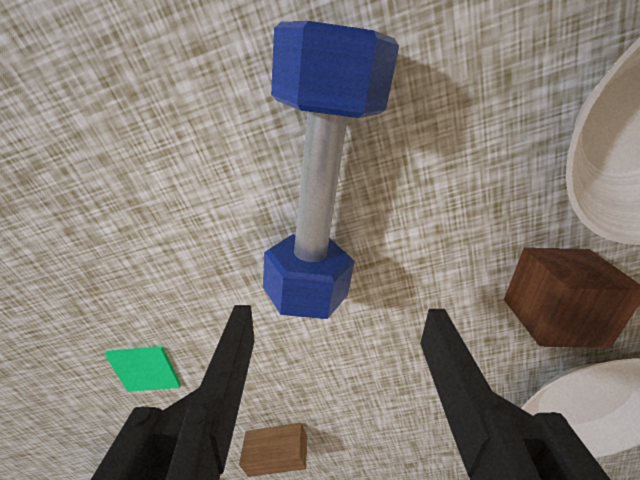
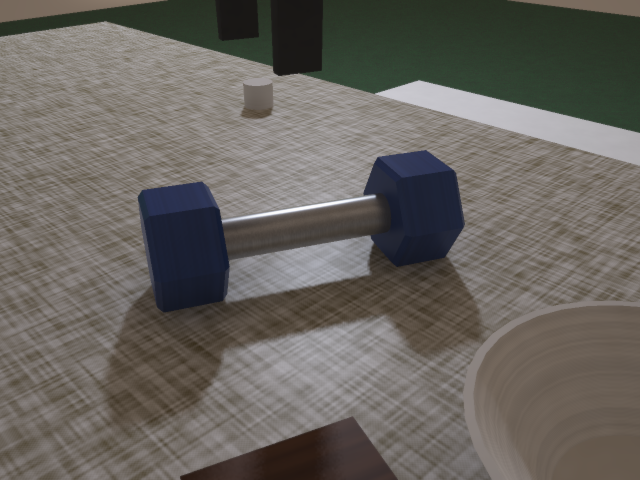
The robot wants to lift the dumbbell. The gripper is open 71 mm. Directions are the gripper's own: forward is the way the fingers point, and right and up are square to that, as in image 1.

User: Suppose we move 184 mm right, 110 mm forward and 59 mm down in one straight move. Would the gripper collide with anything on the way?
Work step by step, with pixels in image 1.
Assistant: Path of the gripper's tip: (338, 325) to (556, 286)
Height above the table: 132 mm to 22 mm
After 155 mm, a finger hits the cube at (580, 288).
Answer: Yes
